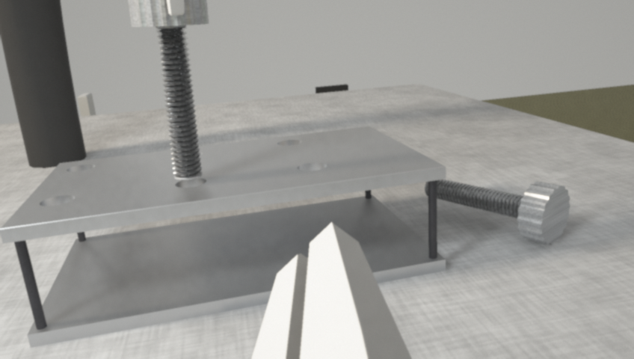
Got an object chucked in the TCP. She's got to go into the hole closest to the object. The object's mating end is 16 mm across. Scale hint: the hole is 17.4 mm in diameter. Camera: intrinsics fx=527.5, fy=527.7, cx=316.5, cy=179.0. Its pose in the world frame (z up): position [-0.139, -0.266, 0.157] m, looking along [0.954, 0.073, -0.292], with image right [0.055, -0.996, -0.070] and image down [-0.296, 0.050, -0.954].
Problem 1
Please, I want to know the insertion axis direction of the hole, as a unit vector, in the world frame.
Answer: [0.00, 0.00, -1.00]
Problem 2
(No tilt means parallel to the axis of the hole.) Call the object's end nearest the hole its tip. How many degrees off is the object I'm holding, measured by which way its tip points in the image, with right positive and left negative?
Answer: -2°
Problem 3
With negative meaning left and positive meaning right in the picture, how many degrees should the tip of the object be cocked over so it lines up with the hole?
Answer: 2°
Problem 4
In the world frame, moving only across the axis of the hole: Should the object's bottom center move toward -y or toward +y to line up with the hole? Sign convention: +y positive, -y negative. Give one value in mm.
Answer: -0.9
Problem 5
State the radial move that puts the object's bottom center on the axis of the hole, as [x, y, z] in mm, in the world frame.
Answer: [0.2, -0.9, 0.0]
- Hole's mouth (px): (190, 182)
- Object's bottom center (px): (188, 176)
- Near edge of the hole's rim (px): (191, 187)
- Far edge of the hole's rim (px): (190, 178)
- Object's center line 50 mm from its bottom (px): (178, 86)
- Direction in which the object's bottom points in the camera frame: [0.04, 0.95, 0.31]
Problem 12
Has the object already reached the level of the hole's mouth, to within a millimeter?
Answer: No
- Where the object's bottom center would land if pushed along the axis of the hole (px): (189, 183)
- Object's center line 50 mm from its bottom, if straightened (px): (175, 86)
